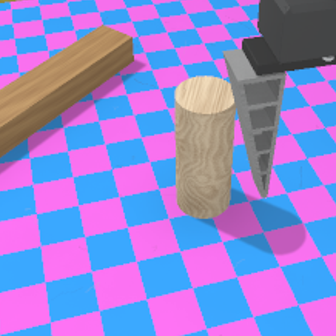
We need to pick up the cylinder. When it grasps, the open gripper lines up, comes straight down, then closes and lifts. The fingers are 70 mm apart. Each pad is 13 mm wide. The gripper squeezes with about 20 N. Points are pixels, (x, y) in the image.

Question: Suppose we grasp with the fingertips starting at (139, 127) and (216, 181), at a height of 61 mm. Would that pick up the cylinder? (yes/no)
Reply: no
